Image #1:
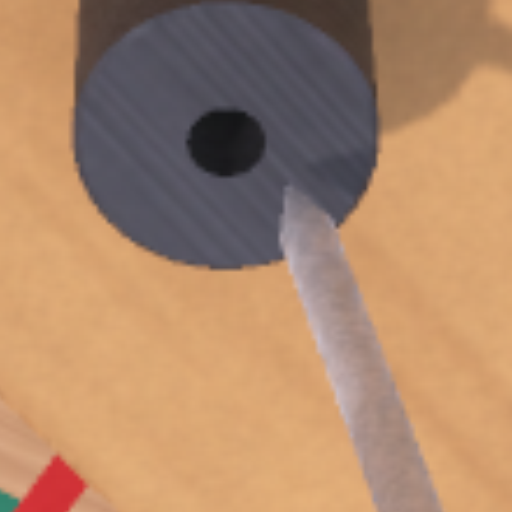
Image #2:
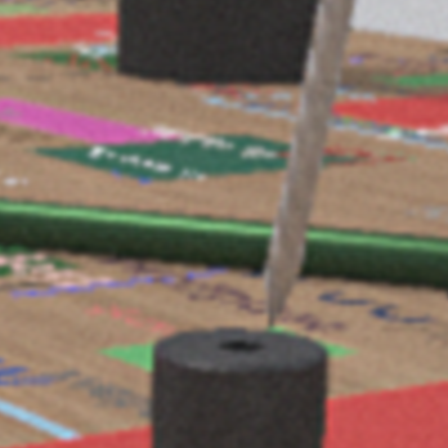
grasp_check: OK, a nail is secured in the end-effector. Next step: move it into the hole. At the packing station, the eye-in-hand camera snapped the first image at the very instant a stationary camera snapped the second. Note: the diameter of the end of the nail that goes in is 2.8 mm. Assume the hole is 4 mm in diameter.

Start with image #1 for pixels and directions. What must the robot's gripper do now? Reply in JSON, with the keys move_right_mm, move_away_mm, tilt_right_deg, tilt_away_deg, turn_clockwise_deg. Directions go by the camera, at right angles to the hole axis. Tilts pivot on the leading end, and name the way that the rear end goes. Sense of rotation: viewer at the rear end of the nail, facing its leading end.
{"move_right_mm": -3.2, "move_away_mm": -1.4, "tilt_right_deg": -10, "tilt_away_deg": -3, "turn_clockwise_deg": 0}

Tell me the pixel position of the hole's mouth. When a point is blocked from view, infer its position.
(226, 142)

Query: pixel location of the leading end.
(290, 187)

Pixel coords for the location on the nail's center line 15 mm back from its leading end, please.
(353, 359)

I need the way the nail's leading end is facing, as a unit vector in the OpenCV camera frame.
[-0.23, -0.61, 0.76]

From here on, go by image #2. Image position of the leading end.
(271, 326)

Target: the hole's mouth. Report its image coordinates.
(240, 346)

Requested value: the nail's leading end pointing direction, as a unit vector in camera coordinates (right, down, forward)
[-0.15, 0.87, 0.47]

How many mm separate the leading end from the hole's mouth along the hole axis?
2.4 mm

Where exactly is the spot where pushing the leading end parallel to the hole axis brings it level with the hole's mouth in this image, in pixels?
(269, 353)

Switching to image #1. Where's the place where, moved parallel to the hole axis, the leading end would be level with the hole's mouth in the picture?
(289, 164)
